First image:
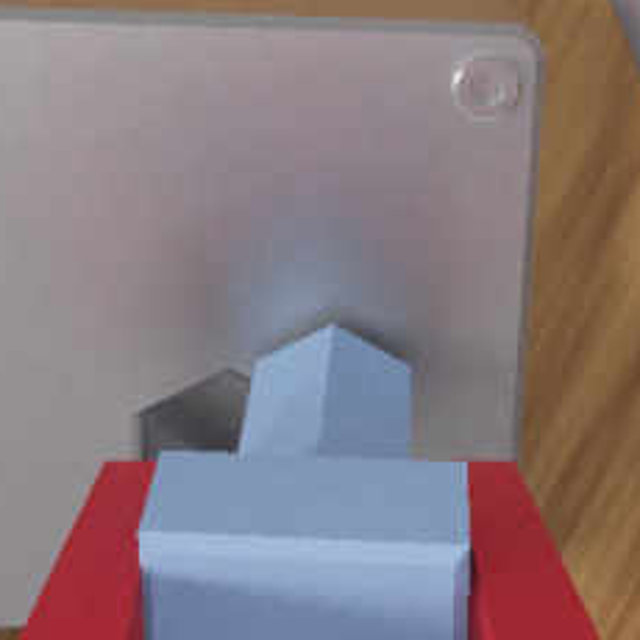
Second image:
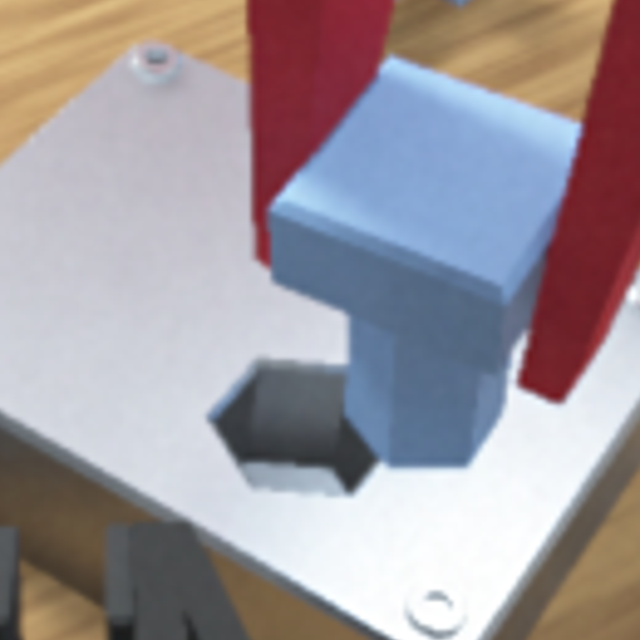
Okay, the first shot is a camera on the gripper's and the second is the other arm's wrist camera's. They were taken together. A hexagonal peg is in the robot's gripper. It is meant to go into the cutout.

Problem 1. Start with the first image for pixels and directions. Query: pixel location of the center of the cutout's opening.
(226, 469)

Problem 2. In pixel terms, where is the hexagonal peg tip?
(333, 400)

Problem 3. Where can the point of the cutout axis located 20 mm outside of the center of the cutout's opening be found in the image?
(214, 592)

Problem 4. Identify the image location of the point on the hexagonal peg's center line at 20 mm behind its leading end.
(318, 536)

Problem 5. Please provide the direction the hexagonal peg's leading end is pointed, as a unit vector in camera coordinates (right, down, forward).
[0.07, -0.30, 0.95]

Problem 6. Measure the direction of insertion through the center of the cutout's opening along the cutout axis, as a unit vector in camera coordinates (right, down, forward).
[0.00, -0.21, 0.98]

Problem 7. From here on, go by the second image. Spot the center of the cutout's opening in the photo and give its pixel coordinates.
(303, 425)

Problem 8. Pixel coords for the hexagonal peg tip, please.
(424, 416)

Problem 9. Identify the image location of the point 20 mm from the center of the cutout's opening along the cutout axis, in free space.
(327, 293)

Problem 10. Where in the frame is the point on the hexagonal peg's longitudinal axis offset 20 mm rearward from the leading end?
(434, 289)

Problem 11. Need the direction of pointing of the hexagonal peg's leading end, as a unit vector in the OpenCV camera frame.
[0.08, 0.64, 0.76]

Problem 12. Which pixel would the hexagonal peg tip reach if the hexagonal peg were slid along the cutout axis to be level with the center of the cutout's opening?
(422, 422)

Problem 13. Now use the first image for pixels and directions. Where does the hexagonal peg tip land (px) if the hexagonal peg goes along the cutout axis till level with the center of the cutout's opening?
(333, 395)

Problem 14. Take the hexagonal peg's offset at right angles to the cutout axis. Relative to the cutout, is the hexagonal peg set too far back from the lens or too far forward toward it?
Too far forward toward the lens, 7.9 mm.

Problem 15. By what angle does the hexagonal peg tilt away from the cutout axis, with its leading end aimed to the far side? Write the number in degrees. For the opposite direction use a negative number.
-5.6

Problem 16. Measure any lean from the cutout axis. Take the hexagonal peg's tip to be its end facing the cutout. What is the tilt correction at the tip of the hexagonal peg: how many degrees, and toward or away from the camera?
5.6° away from the camera

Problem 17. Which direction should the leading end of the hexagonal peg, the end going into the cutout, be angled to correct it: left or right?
left

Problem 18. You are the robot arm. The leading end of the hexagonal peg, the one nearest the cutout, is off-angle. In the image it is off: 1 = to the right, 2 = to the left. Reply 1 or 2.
1

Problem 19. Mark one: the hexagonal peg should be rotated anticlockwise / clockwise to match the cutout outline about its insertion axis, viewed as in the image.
clockwise

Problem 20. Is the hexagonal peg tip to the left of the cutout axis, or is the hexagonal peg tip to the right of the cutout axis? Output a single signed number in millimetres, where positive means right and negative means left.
9.8

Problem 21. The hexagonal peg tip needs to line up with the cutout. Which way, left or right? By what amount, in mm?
9.8 mm left

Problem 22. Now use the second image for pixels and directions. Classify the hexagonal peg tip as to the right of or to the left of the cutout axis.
right

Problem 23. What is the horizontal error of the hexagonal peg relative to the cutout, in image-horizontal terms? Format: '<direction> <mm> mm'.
right 12.0 mm
